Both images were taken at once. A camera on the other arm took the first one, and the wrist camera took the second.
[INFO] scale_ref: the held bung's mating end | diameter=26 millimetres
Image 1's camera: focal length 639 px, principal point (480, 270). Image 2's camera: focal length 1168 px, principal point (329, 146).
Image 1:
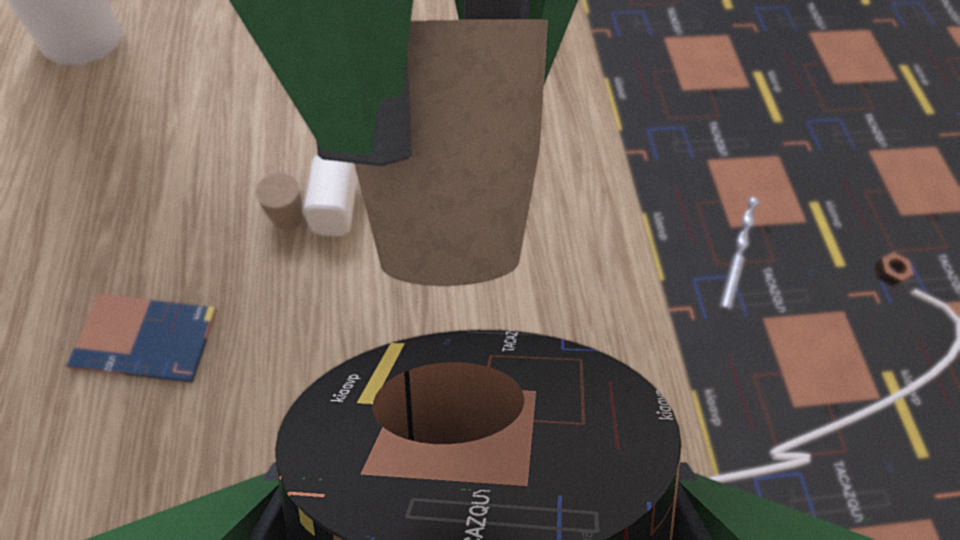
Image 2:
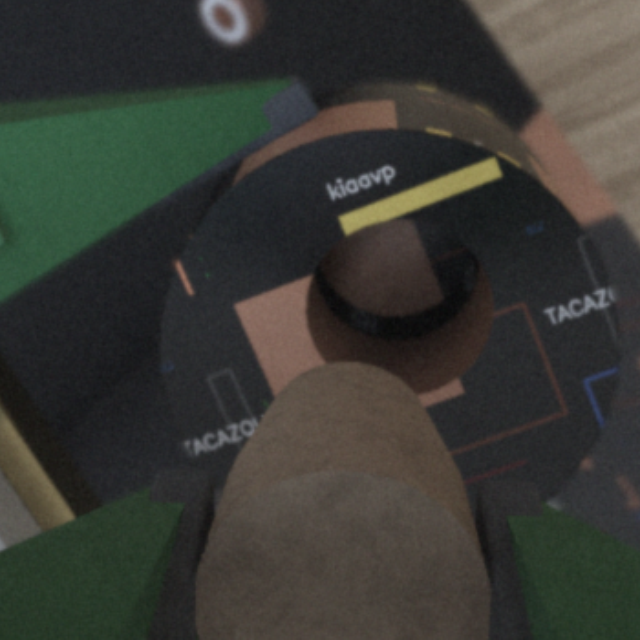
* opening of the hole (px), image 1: (448, 398)
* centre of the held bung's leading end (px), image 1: (450, 260)
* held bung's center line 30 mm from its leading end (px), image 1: (442, 46)
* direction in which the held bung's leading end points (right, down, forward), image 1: [0.02, 0.94, 0.34]
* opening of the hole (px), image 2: (399, 309)
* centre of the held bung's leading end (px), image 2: (347, 441)
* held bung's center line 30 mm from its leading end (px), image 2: (342, 588)
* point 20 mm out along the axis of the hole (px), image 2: (403, 366)
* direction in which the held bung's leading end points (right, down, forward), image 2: [0.03, -0.22, 0.98]
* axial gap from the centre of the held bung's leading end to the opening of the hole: 29.0 mm
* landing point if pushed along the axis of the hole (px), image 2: (350, 348)
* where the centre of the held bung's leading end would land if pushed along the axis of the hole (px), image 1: (456, 427)
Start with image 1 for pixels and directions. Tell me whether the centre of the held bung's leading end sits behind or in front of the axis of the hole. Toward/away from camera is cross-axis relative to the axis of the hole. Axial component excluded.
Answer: in front
